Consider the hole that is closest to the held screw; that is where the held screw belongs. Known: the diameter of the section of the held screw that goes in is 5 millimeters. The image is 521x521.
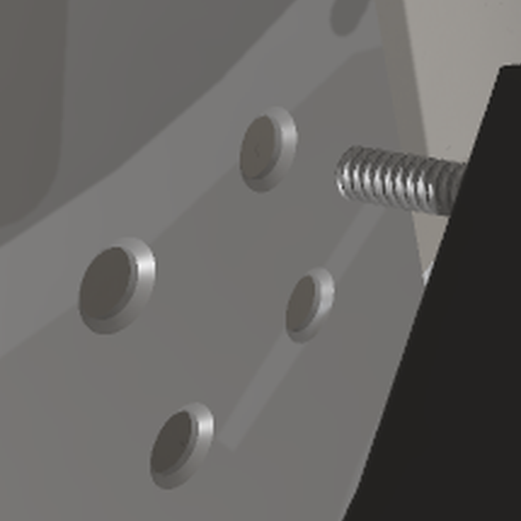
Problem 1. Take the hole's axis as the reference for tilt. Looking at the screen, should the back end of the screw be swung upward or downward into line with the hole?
downward
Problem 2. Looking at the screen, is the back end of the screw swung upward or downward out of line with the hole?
upward
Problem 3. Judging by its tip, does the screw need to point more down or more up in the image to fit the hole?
up
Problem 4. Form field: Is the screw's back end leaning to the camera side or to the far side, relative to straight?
The back end leans 5° to the camera side.
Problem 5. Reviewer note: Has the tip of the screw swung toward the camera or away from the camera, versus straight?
The tip has swung 5° away from the camera.
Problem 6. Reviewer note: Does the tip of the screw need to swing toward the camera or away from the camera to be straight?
The tip needs to swing 5° toward the camera.
